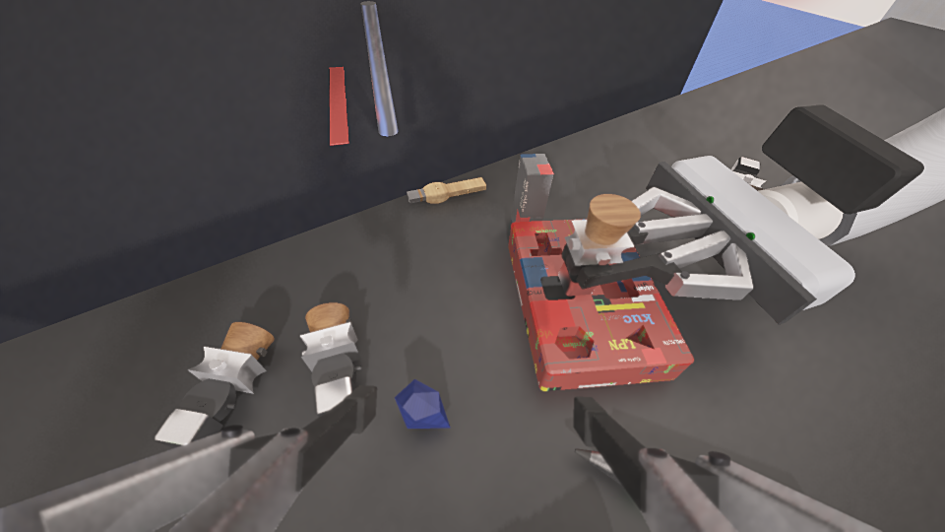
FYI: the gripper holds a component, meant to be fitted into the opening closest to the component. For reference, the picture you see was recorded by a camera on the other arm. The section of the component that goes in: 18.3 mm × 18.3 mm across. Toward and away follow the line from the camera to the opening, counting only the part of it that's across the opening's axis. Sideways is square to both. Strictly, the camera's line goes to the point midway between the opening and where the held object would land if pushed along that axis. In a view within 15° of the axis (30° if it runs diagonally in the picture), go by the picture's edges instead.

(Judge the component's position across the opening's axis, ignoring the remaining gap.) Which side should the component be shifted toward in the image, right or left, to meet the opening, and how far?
Left, 9.0 mm
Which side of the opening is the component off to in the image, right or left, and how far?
Right, 9.0 mm
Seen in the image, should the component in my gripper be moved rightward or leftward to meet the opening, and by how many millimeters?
Leftward, 9.0 mm
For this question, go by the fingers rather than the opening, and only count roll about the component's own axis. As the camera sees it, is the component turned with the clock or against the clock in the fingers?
with
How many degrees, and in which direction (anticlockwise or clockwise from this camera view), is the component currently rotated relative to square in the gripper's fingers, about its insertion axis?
10°, clockwise
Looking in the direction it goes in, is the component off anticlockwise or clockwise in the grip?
clockwise
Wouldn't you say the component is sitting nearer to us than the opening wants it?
No
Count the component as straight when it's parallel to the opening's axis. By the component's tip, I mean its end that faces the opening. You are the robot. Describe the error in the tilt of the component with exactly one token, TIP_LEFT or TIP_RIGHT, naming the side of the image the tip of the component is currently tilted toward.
TIP_LEFT
